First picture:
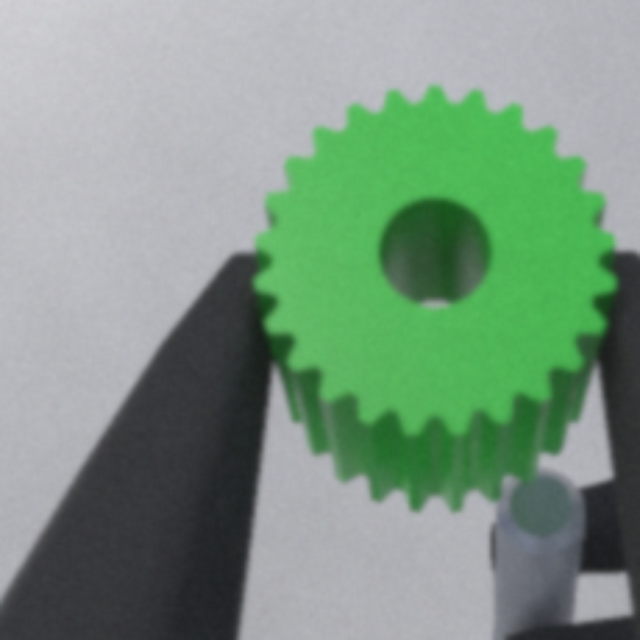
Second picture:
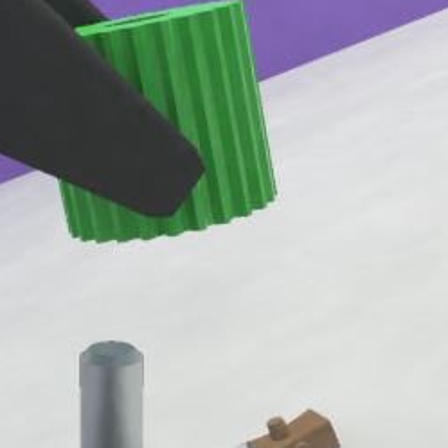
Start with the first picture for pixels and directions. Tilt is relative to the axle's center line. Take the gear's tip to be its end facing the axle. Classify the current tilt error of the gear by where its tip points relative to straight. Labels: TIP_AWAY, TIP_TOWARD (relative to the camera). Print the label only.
TIP_AWAY

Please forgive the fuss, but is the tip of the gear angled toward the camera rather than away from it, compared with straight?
No

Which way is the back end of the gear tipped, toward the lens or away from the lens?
Toward the lens

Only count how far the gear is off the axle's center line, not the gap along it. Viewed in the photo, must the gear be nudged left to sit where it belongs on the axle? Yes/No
No

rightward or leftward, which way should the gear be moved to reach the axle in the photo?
rightward

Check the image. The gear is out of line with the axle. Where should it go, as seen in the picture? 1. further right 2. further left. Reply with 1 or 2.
1

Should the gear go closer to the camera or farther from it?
Closer
